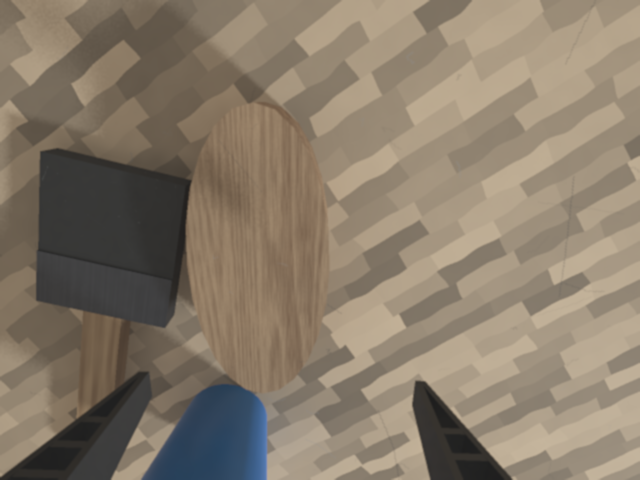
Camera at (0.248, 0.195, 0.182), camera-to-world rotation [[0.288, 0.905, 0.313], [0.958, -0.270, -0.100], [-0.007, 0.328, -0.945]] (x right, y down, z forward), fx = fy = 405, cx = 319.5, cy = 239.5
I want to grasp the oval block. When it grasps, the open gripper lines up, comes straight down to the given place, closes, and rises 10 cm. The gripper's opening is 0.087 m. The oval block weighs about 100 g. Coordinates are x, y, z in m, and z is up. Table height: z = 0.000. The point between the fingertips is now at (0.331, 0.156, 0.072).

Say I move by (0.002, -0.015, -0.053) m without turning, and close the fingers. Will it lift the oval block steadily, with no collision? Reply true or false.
true

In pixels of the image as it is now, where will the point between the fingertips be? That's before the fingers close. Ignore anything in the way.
(264, 321)

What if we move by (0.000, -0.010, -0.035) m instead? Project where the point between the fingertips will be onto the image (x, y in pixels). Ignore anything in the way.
(267, 337)
